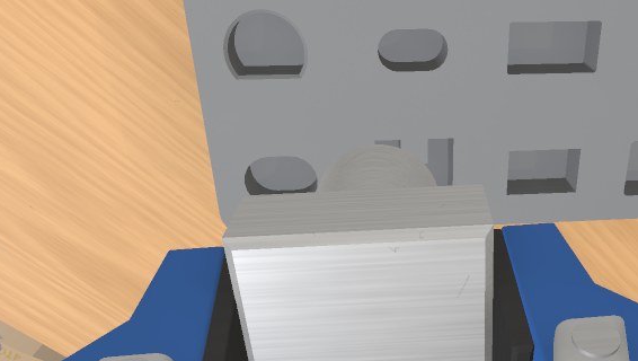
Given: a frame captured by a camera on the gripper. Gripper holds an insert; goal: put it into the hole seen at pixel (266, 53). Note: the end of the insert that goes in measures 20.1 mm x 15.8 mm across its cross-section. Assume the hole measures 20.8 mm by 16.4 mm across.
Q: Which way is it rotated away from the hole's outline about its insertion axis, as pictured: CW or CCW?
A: CCW
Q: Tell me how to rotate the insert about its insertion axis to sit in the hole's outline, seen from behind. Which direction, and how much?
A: Clockwise, 2 degrees
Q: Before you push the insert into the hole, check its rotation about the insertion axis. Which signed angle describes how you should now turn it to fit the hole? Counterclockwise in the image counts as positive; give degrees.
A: -2°
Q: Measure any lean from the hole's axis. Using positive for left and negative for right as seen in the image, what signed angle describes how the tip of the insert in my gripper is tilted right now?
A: -3°
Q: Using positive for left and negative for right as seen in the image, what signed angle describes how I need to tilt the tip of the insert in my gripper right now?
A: 3°
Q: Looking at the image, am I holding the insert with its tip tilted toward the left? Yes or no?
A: No
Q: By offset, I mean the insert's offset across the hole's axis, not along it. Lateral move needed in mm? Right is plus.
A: -28 mm
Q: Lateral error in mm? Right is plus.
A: 28 mm
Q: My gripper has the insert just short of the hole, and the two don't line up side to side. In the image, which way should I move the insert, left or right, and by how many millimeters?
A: Left, 28 mm
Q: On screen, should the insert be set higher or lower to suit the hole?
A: higher
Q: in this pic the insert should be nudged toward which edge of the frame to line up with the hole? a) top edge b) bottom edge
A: a
